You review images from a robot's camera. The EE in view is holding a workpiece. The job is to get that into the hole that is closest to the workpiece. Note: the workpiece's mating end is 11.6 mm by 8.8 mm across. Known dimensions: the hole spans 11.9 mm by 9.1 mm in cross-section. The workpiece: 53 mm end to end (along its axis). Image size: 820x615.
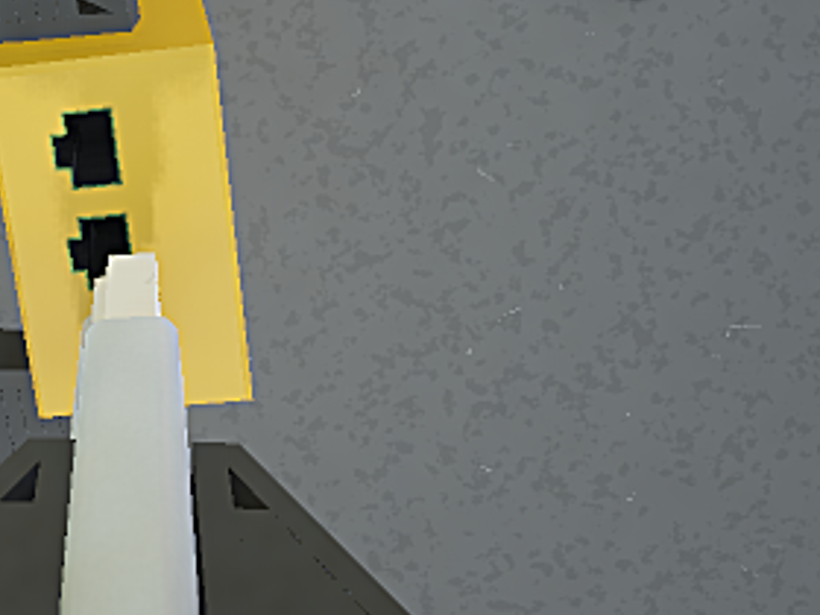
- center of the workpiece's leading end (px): (135, 289)
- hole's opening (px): (107, 252)
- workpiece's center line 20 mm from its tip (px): (134, 397)
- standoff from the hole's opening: 9.6 mm
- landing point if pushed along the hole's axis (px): (135, 250)

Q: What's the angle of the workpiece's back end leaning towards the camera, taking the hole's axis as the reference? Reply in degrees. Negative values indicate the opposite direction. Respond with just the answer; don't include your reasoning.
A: 0

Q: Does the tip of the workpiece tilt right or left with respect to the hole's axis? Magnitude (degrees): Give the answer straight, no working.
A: 0°

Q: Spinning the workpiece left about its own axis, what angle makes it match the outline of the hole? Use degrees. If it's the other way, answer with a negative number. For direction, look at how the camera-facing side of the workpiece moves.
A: +2

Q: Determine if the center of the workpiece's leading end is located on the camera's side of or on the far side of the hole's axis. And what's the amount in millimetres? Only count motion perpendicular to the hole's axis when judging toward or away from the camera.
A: camera's side, 0.6 mm
